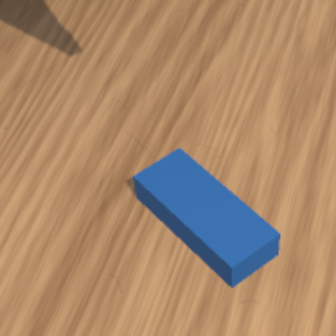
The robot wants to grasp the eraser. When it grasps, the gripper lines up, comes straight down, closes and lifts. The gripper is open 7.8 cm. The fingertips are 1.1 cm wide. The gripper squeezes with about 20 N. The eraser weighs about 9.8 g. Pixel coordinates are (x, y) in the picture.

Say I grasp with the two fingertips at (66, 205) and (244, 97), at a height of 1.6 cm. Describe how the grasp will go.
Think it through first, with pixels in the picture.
Way in: clear.
Between the pads: nothing. They close 0.5 cm short of it.
Answer: The fingers miss it, and close on air.
